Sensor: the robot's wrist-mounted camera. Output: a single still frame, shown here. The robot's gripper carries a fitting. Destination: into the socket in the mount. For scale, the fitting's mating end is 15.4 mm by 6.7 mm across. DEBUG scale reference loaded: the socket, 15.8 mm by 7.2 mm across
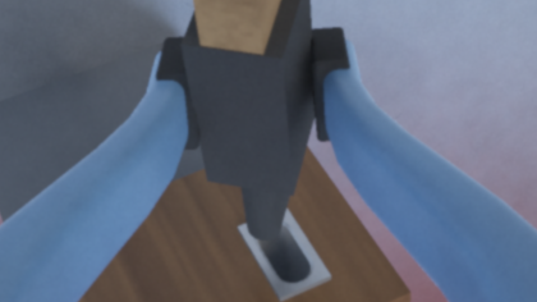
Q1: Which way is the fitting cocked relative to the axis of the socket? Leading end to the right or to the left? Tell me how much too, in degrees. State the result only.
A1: 1° right
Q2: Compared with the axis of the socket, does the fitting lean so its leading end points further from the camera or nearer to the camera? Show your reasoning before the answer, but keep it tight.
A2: If it were straight, the fitting would be seen about 39° from end-on
It's seen about 33° from end-on
Its rear end leans 39 - 33 = 6° nearer to the camera, so its leading end points further from the camera
Answer: Further
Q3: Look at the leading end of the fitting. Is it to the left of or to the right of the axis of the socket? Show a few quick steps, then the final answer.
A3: Leading end at x=269, y=208, socket at x=283, y=250
Gap along the axis ≈ 12.7 mm
Pushed straight in, it lands at x=273, y=248
Its miss has a component of 9.3 px to the left
Scale that way ≈ 4.93 px/mm
Offset = 9.3 / 4.93 = 1.9 mm
Answer: Left
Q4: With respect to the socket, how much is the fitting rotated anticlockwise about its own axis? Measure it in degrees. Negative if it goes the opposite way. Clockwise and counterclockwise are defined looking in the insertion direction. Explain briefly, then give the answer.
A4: Across its leading end, its midline runs from x=254, y=205 to x=285, y=211
Matched to the socket, that would run from x=255, y=215 to x=284, y=202
So it's rolled about 40° clockwise
Answer: -40
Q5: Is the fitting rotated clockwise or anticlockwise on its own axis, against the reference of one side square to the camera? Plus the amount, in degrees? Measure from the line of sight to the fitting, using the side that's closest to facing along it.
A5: 19° clockwise
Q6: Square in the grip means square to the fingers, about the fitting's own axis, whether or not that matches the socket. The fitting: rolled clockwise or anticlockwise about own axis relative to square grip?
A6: Clockwise
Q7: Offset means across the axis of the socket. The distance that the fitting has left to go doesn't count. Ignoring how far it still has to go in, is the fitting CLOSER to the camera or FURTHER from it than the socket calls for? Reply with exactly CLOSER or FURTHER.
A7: FURTHER
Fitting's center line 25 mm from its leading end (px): x=261, y=132
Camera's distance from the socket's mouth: 21.8 cm
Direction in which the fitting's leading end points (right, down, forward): [0.07, 0.62, 0.78]
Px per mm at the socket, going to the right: 4.9
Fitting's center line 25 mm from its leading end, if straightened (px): x=261, y=120
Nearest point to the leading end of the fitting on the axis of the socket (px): x=279, y=211
